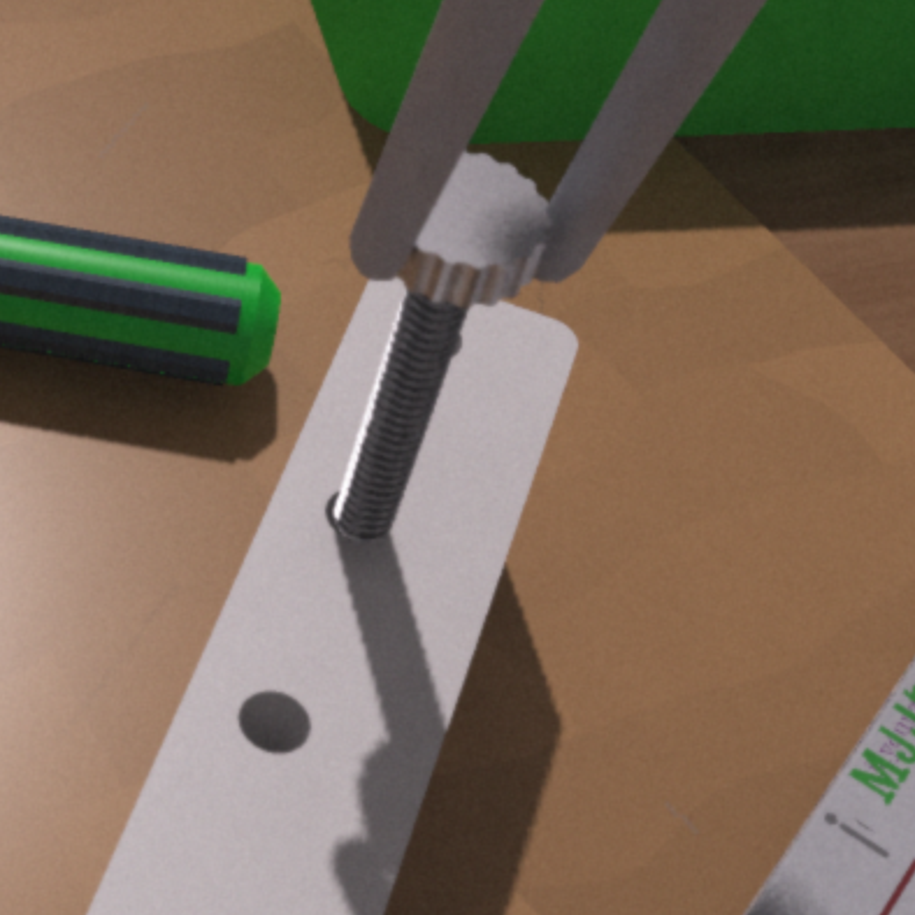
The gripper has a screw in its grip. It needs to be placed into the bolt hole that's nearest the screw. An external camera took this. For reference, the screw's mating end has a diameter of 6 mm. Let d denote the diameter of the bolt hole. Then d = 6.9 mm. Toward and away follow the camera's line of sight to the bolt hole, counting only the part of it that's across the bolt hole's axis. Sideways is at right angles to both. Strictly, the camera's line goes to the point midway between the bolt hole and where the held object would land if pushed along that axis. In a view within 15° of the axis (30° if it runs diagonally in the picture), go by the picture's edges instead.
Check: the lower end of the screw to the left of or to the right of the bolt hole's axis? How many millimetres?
0.6 mm right
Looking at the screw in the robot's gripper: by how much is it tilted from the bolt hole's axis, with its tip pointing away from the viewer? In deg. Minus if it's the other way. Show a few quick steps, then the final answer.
Tip at (362, 521)
30 mm back along its center line: (429, 322)
If it were straight, that would be at (429, 322)
The difference has a component of 0.0 px toward the viewer
At about 7.87 px/mm, that's 0.0 / 7.87 = 0.0 mm
Its upper end leans asin(0.0 / 30) = 0° that way
So: 0
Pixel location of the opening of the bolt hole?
(358, 515)
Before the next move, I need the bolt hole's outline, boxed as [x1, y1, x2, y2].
[325, 488, 392, 542]
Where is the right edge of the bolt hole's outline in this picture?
(391, 525)
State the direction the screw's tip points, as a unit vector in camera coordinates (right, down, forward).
[-0.06, 0.66, 0.75]
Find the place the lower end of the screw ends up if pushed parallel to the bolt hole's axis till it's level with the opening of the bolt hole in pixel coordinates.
(360, 528)
